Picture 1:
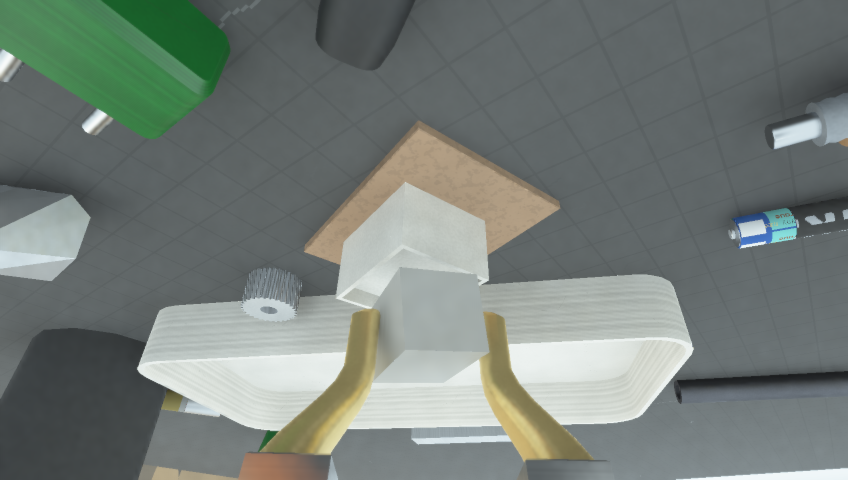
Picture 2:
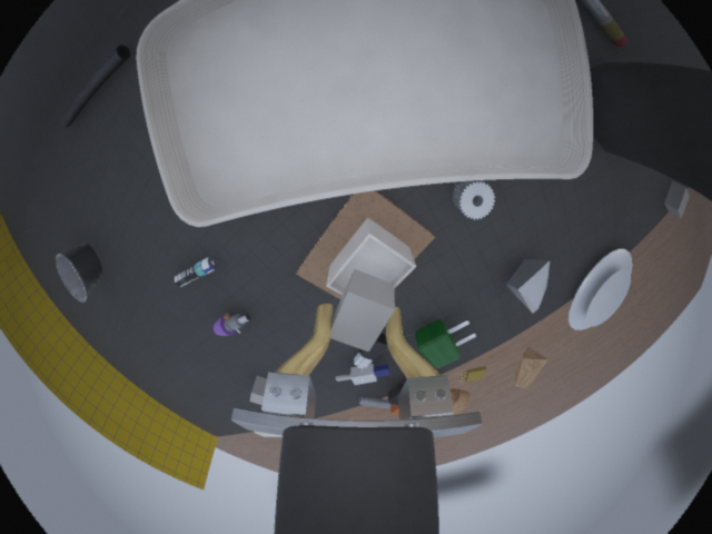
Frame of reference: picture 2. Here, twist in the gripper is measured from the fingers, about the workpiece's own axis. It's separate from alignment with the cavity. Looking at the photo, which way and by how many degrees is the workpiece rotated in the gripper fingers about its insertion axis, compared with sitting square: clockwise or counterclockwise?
clockwise, 19°

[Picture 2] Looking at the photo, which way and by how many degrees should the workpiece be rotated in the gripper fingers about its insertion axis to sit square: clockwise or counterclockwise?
counterclockwise, 19°

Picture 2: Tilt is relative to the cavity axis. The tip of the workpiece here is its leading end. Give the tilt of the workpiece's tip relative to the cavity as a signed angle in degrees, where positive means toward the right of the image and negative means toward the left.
+6°

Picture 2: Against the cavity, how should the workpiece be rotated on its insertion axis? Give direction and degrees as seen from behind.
Clockwise 15°

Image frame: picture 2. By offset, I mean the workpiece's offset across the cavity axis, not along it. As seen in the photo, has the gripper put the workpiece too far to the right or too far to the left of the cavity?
It has put it too far to the left.

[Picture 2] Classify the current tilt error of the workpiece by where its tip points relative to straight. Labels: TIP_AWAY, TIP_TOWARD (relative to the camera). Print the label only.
TIP_AWAY

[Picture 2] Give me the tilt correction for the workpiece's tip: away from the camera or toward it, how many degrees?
Toward the camera, 5°

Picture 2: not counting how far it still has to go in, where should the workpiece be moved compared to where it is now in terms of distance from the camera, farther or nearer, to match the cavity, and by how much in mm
nearer, 9.8 mm

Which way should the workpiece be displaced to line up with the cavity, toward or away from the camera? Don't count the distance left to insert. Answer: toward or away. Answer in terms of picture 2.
toward

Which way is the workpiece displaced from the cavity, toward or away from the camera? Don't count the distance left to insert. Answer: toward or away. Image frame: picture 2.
away
